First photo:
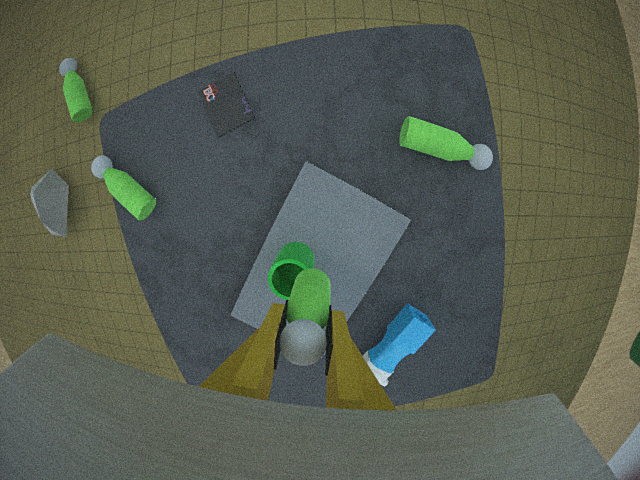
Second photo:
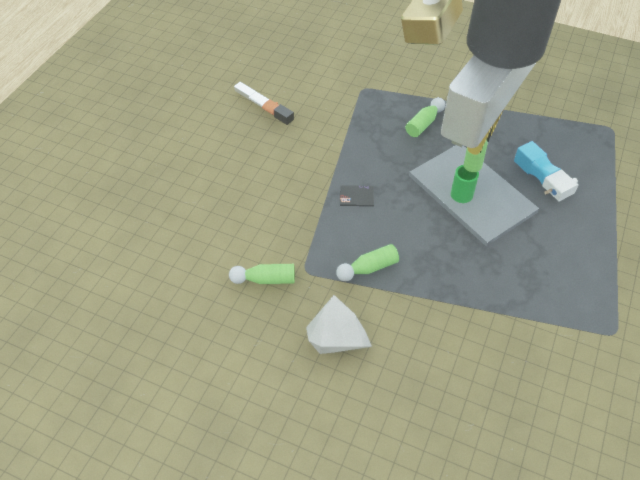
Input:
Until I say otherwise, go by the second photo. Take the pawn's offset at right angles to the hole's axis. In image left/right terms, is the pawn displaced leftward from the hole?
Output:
No
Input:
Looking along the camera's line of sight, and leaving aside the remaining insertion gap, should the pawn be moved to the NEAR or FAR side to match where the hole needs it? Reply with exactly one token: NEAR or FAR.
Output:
NEAR
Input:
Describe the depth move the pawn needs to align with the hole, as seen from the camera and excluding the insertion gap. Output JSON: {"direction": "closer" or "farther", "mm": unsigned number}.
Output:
{"direction": "closer", "mm": 10.4}
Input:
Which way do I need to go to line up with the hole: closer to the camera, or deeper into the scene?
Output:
Closer to the camera.
